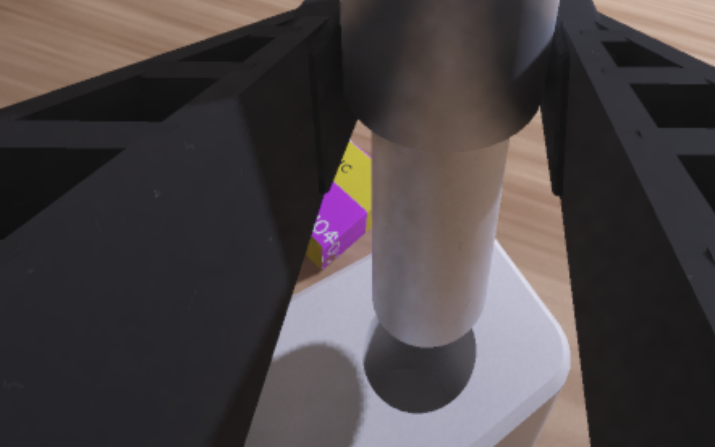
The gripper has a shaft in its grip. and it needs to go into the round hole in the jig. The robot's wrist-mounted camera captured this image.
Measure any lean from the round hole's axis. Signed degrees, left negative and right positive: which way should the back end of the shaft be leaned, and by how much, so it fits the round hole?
+4°
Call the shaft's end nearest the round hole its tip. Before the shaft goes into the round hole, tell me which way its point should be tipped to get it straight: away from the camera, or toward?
Away
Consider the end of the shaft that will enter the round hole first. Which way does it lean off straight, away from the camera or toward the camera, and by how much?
Toward the camera, 3°
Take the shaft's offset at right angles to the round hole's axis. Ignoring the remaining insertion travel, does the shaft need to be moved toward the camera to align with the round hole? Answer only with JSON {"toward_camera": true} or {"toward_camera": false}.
{"toward_camera": true}
